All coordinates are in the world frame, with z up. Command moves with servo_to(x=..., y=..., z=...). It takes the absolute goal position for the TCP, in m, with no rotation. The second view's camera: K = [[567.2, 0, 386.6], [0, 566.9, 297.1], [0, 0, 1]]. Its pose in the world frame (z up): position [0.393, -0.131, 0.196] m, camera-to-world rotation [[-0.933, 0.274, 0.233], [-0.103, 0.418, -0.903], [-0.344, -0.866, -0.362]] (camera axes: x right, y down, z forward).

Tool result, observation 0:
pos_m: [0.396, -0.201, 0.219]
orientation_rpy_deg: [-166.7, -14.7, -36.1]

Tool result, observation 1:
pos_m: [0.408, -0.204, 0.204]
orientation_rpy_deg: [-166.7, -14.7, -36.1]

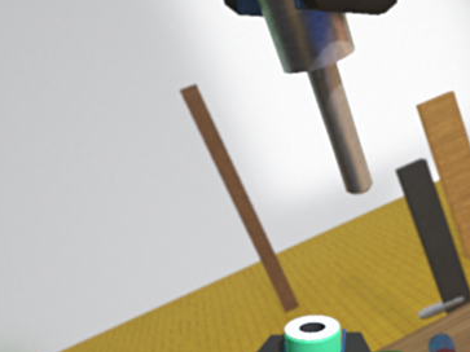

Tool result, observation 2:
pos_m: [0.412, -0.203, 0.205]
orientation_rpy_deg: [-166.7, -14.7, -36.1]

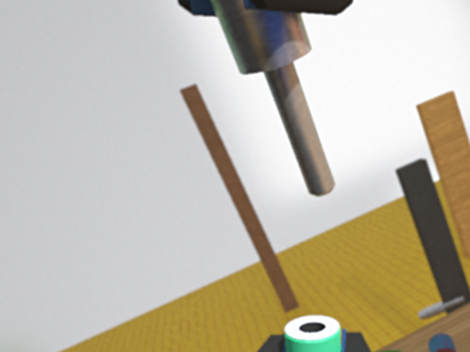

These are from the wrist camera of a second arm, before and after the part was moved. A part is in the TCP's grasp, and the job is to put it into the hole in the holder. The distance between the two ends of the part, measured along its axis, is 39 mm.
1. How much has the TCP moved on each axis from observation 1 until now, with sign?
[0.004, 0.001, 0.001]
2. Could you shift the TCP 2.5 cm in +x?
servo_to(x=0.437, y=-0.203, z=0.205)
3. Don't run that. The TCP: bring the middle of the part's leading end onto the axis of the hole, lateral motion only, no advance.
servo_to(x=0.414, y=-0.202, z=0.206)
